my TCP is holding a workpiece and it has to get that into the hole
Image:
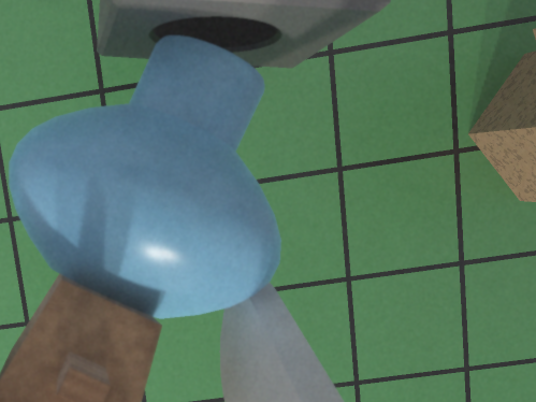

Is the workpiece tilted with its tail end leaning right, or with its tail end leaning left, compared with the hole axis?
left
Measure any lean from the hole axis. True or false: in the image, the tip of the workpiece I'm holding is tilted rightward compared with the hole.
True
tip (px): (211, 63)
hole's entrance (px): (214, 36)
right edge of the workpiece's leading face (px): (264, 84)
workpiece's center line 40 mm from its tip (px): (81, 344)
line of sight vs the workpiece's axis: 74°
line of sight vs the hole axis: 75°
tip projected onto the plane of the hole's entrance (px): (213, 36)
